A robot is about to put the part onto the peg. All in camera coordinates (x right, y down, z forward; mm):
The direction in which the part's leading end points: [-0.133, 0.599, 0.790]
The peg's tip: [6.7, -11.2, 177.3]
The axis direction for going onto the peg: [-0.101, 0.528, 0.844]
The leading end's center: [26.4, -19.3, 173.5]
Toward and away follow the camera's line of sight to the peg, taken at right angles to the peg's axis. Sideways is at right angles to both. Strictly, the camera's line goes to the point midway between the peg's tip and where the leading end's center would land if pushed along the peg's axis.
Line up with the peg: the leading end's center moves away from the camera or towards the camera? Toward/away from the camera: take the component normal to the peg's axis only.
Towards
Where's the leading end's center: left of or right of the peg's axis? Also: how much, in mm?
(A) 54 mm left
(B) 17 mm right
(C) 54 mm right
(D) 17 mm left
B
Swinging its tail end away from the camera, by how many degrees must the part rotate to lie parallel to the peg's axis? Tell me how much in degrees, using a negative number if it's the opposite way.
-5
